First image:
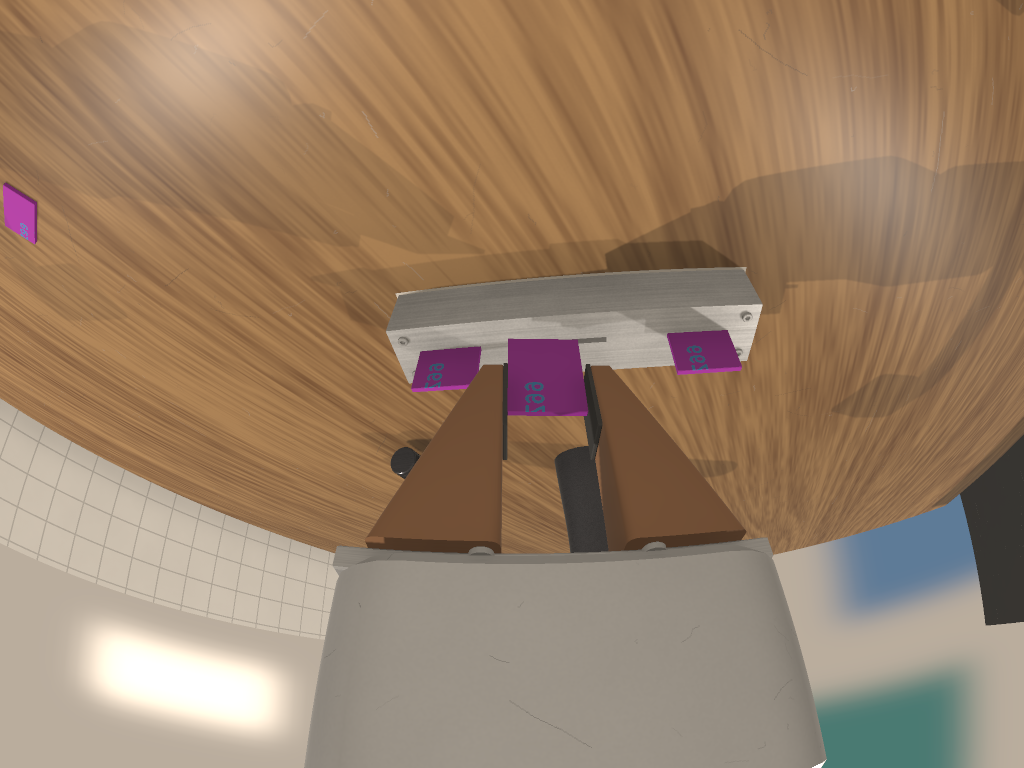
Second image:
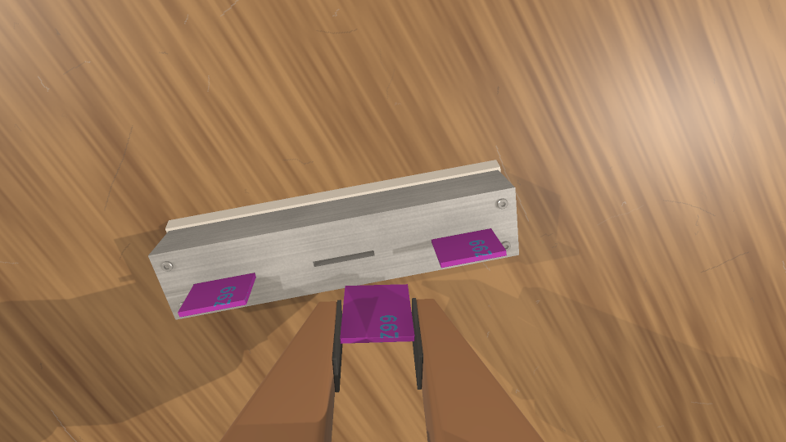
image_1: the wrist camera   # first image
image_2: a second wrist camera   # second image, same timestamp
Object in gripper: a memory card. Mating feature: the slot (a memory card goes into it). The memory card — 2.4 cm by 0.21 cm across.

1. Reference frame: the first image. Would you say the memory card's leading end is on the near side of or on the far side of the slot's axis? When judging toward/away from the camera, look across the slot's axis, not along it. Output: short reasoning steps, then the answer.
The first image: leading end at (542, 340), slot at (574, 341)
The second image: leading end at (376, 287), slot at (343, 258)
Let g be the gap along the axis, d the offset away from the first image's camera, and s the offset to the right in the first image
s ≈ -11.2 mm
In the first image it looks -1.0 mm out along the axis: 0.68 g + 0.73 d + 0.03 s = -1.0
In the second image it looks 10.8 mm out along the axis: 0.47 g - 0.87 d + 0.15 s = 10.8
Solving: g = 9.1 mm, d = -9.4 mm
Final answer: near side

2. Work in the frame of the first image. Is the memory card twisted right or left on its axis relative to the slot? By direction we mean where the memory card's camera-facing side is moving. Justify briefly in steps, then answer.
Across its leading end, its midline runs from (507, 340) to (577, 341)
Matched to the slot, that would run from (508, 344) to (577, 337)
So it's rolled about 9° right
Final answer: right

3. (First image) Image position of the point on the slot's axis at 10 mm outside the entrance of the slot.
(575, 360)

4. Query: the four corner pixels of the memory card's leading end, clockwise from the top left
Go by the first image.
(507, 338), (577, 339), (577, 343), (507, 342)

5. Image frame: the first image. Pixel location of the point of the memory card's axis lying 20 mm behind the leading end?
(545, 384)

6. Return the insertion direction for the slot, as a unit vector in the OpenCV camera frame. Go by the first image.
[0.04, -0.75, 0.67]

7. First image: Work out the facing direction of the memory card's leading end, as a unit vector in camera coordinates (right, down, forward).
[0.00, -0.74, 0.67]

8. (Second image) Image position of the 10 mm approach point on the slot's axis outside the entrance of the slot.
(343, 271)

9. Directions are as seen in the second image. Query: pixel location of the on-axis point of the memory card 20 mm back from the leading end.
(377, 318)

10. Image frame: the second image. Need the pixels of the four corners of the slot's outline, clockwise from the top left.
(312, 261), (373, 250), (374, 255), (314, 267)

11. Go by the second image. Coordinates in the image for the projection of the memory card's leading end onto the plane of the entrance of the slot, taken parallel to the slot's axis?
(375, 275)

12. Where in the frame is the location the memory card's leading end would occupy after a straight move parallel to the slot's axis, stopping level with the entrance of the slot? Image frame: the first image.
(542, 323)

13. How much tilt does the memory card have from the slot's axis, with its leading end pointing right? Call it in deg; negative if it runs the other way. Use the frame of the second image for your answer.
3

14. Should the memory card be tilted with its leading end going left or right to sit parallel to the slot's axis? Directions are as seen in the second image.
left
